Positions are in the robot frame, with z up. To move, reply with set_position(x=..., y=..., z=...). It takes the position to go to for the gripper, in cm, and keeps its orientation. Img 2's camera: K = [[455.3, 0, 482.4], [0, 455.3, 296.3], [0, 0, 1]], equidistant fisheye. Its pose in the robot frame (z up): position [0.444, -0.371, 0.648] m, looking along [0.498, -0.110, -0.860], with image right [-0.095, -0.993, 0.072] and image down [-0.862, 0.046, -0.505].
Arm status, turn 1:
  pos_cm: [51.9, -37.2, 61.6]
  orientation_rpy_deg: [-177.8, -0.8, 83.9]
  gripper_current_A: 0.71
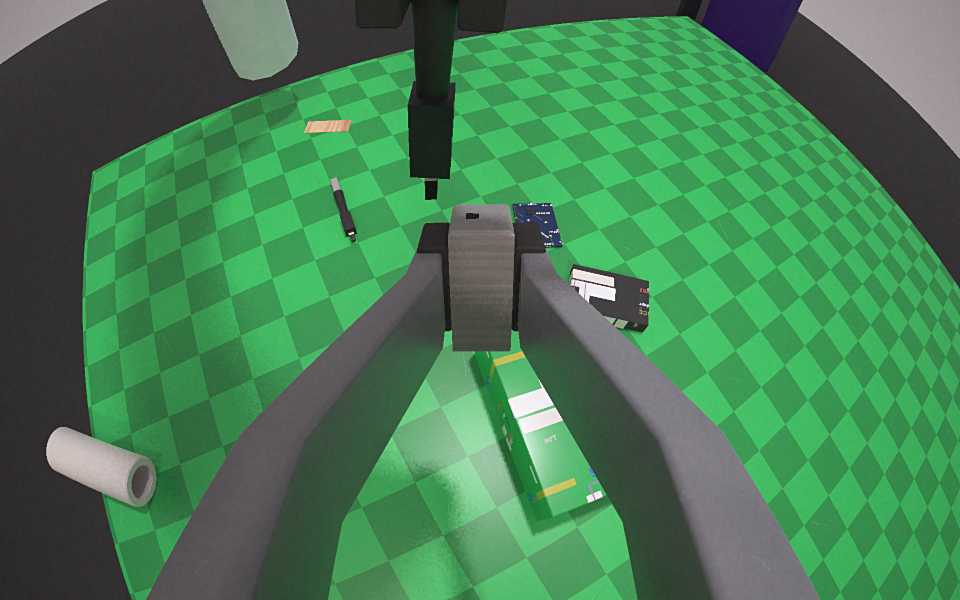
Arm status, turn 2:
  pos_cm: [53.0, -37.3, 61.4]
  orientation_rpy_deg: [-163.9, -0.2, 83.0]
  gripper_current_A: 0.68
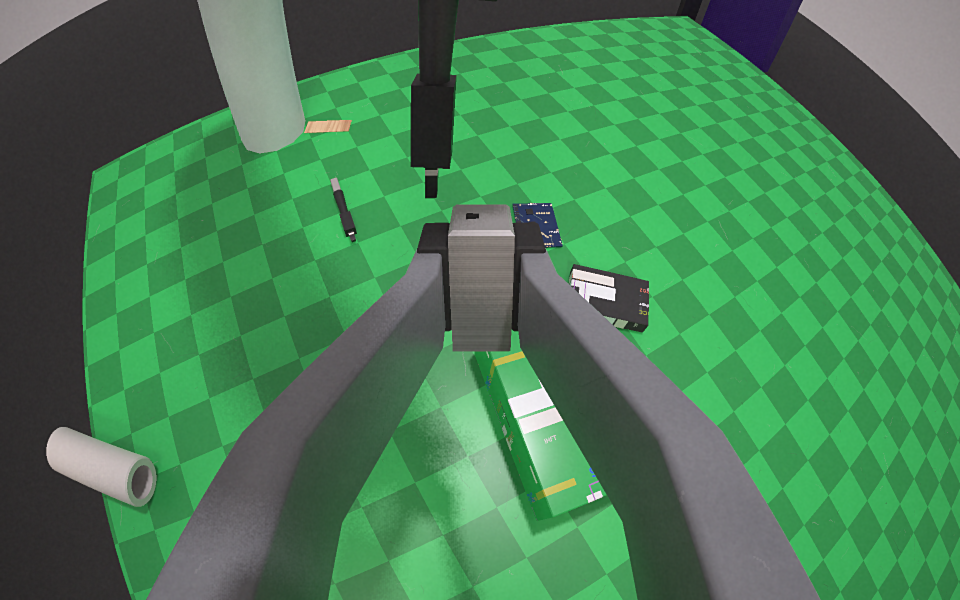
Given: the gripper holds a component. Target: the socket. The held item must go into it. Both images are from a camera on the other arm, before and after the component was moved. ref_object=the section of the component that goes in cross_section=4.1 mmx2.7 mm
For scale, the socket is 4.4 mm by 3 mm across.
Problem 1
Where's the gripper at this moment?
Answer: [53.0, -37.3, 61.4]

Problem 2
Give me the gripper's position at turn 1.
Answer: [51.9, -37.2, 61.6]

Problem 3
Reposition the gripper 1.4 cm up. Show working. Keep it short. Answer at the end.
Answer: Now at [53.0, -37.3, 61.4]
Move by [0.0, 0.0, 1.4]
x: 53.0 + 0.0 = 53.0
y: -37.3 + 0.0 = -37.3
z: 61.4 + 1.4 = 62.8
Final answer: set_position(x=53.0, y=-37.3, z=62.8)

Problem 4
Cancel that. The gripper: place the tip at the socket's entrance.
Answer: set_position(x=52.7, y=-38.2, z=61.0)
